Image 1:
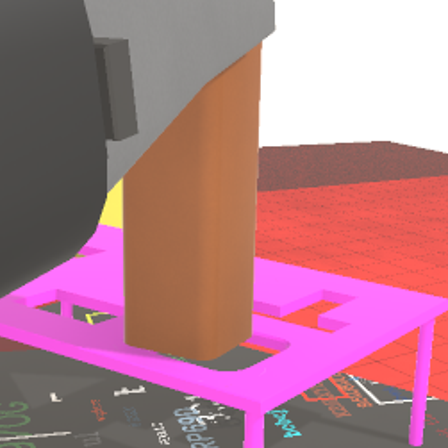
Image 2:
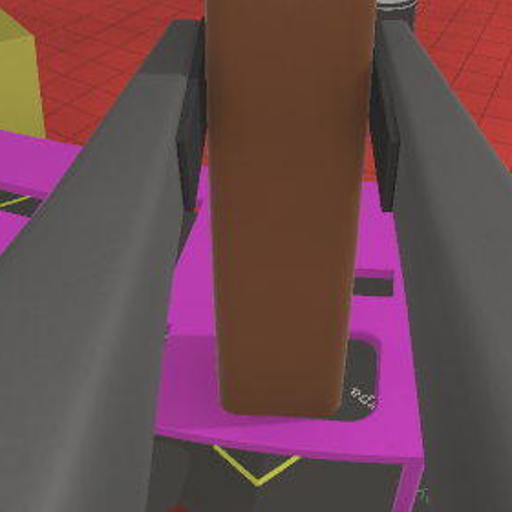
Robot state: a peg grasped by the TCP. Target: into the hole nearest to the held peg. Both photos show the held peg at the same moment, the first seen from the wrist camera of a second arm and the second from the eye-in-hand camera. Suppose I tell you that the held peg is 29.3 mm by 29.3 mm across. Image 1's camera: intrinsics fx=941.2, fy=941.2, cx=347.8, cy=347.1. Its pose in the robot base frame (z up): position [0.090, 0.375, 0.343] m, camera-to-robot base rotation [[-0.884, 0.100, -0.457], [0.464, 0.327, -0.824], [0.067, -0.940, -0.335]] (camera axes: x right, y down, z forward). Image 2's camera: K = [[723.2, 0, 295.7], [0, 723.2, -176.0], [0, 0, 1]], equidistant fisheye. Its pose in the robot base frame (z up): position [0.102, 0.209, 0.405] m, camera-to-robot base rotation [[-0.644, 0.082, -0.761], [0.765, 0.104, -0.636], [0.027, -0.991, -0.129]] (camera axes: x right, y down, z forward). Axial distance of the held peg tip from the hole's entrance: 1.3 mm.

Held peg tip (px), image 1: (189, 338)
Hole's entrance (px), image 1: (219, 345)
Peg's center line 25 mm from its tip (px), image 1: (190, 253)
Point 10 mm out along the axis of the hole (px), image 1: (219, 312)
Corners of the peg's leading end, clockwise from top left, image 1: (117, 343), (172, 316), (258, 333), (208, 363)
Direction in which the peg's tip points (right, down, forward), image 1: [-0.07, 0.94, 0.34]
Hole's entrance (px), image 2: (313, 369)
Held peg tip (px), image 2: (280, 373)
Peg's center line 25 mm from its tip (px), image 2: (281, 309)
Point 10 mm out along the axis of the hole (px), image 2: (315, 345)
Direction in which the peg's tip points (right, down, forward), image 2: [-0.03, 0.99, 0.13]
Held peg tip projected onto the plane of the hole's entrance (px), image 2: (280, 375)
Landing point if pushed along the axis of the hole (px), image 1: (189, 342)
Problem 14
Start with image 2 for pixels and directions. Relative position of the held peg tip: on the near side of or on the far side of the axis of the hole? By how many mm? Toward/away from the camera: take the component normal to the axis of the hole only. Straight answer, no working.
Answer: 2.8 mm to the near side
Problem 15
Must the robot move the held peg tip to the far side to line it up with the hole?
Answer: Yes
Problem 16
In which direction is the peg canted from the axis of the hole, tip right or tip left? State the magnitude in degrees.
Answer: 0.0°
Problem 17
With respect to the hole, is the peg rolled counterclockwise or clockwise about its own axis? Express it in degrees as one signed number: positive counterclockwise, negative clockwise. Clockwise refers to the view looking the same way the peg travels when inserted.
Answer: 7.9
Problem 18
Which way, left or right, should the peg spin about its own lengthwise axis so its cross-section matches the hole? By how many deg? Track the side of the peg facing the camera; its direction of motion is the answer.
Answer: 7.9° left
